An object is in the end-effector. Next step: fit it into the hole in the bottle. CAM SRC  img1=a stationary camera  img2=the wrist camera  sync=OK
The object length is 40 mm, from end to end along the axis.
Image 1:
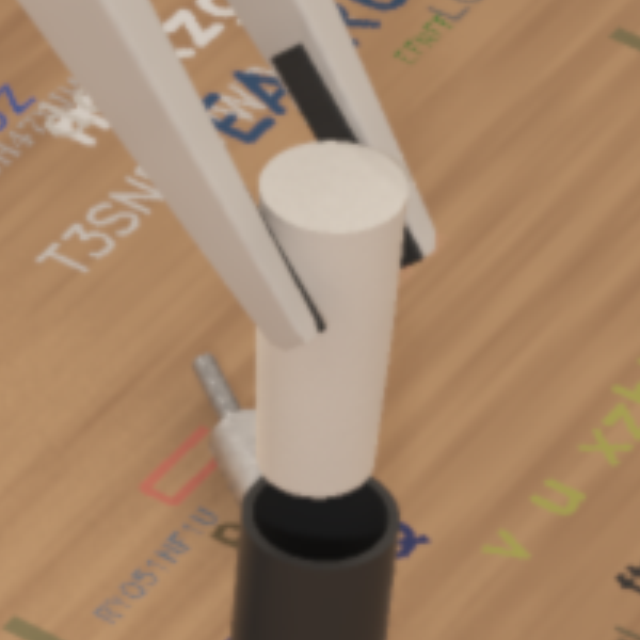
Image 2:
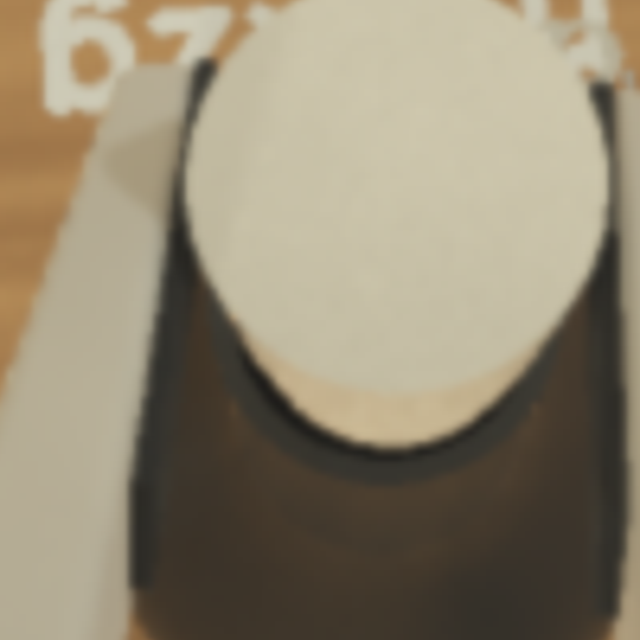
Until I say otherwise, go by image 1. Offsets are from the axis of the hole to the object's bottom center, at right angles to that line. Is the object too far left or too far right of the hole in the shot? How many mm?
Left, 1.3 mm
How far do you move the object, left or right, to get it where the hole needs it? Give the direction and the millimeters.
1.3 mm right
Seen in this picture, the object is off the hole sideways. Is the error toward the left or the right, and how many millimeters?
Toward the left, 1.3 mm
